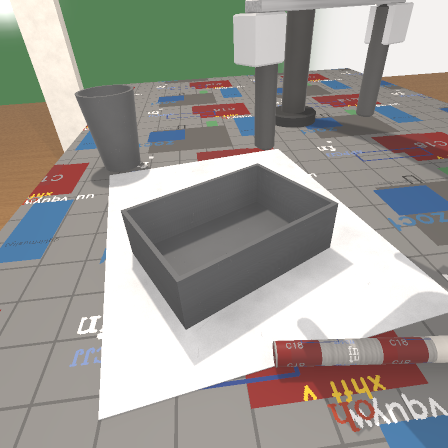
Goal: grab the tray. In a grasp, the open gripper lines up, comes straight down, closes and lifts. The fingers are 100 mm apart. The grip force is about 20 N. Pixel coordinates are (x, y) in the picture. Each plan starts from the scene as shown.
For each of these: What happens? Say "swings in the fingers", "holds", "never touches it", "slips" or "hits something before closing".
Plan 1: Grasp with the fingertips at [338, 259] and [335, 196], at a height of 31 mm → slips
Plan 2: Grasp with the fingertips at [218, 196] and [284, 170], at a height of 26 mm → hits something before closing
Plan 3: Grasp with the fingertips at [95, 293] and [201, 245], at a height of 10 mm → holds
